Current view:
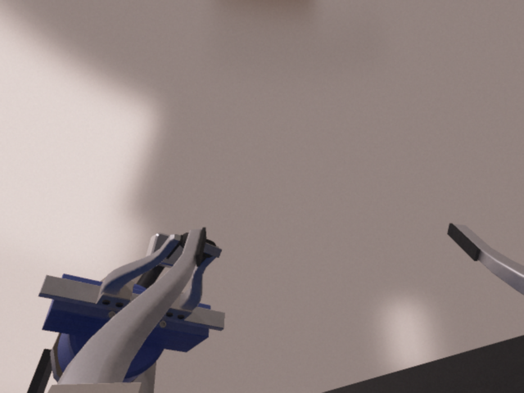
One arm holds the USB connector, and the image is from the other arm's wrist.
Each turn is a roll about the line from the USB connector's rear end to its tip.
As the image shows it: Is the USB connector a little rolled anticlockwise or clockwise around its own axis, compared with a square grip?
clockwise
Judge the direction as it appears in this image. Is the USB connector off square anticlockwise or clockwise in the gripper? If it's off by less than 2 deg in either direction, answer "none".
clockwise
